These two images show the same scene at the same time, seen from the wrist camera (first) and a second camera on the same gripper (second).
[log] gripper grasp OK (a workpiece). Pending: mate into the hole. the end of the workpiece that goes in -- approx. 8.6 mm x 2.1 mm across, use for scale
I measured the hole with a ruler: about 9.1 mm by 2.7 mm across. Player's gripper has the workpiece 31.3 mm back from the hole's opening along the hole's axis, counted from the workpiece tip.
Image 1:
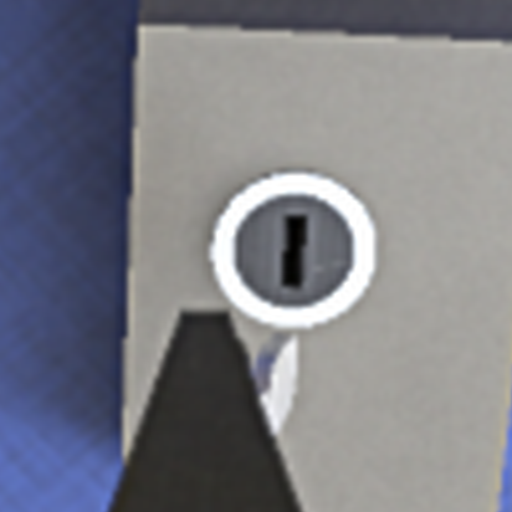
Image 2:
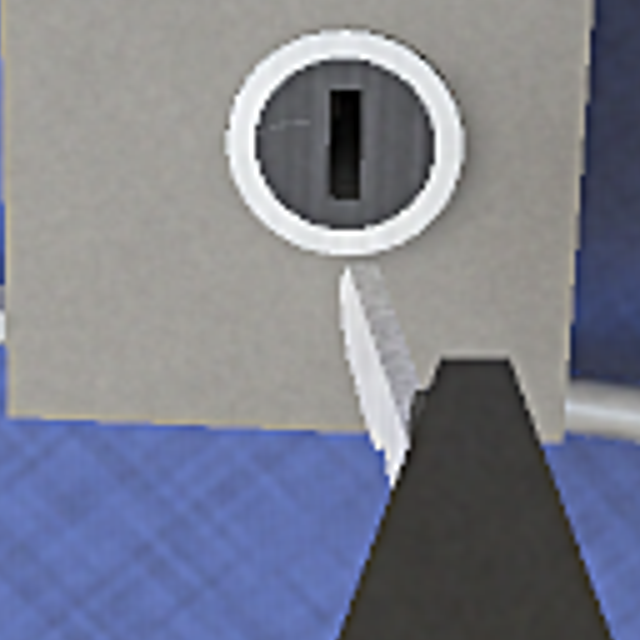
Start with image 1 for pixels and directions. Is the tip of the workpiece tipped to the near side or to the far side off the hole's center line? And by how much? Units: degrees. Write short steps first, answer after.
Tip at (287, 355)
10 mm back along its center line: (271, 385)
If it were straight, that would be at (290, 396)
The difference has a component of 11.5 px to the near side
At about 9.01 px/mm, that's 11.5 / 9.01 = 1.3 mm
Its tail end leans asin(1.3 / 10) = 7° that way, so its tip points to the far side
Answer: Far side, 7°
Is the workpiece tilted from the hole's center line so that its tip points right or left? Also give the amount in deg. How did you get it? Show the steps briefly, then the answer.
Tip at (287, 355)
10 mm back along its center line: (271, 385)
If it were straight, that would be at (290, 396)
The difference has a component of 17.6 px left
At about 9.92 px/mm, that's 17.6 / 9.92 = 1.8 mm
Its tail end leans asin(1.8 / 10) = 10° that way, so its tip points right
Answer: Right, 10°
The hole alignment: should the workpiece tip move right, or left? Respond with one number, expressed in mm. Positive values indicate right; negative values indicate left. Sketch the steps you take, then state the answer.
Tip at (287, 355), hole at (294, 251)
Gap along the axis ≈ 31.3 mm
Pushed straight in, it lands at (278, 246)
Its miss has a component of 15.0 px left
Scale that way ≈ 8.58 px/mm
Offset = 15.0 / 8.58 = 1.7 mm
Answer: 1.7
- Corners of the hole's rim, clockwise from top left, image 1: (285, 214), (308, 215), (302, 288), (280, 287)
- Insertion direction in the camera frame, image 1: [0.00, -0.47, 0.88]
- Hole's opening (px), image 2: (345, 145)
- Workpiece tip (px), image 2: (355, 297)
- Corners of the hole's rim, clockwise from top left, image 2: (330, 89), (363, 91), (359, 199), (327, 198)
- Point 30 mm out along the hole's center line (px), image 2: (331, 282)
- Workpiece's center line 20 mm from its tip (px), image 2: (403, 436)
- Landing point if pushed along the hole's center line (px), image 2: (367, 152)
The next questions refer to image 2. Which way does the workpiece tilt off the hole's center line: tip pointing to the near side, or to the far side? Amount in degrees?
Near side, 5°
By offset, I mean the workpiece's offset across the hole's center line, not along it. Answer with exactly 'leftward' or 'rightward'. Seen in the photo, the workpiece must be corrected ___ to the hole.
leftward
